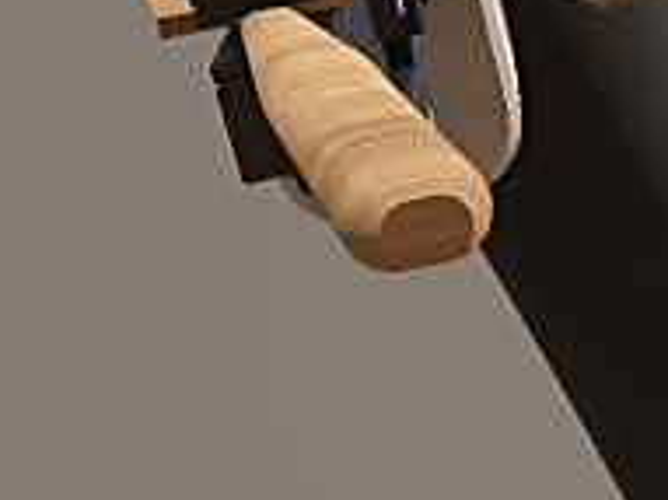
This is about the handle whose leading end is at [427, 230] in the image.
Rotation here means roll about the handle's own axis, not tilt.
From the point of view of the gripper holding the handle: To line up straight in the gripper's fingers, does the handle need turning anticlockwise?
no
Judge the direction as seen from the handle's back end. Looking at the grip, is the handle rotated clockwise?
no
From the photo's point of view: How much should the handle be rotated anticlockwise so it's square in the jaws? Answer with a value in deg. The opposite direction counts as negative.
5
